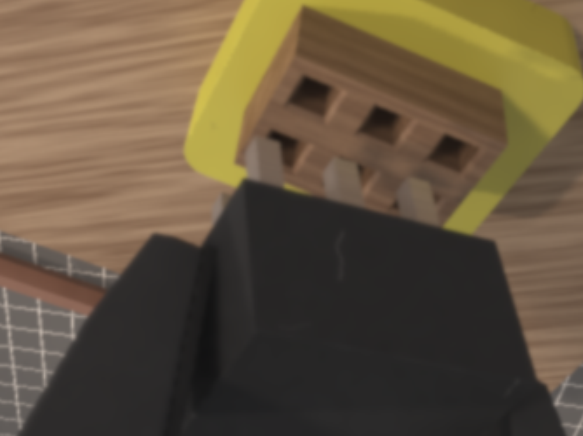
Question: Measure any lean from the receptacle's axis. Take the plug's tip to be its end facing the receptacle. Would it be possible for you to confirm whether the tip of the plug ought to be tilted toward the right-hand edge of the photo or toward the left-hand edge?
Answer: It ought to be tilted toward the right-hand edge.

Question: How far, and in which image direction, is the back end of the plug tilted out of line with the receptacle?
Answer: 10° to the right

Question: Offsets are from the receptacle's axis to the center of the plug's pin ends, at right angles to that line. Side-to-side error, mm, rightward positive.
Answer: -6.6 mm

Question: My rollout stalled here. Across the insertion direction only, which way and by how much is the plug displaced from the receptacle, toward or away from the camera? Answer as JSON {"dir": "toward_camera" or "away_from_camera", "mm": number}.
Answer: {"dir": "toward_camera", "mm": 3.8}

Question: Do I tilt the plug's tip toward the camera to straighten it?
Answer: No.

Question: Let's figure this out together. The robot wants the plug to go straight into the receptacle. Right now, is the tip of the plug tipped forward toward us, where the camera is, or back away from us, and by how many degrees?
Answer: Forward toward us, 5 degrees.
